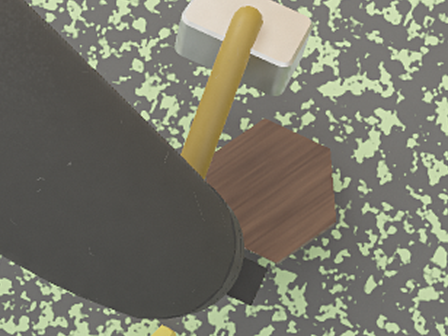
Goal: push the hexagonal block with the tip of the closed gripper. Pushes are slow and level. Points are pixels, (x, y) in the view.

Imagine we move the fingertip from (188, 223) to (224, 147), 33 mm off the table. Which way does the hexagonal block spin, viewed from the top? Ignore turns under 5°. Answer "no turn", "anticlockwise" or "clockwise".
clockwise
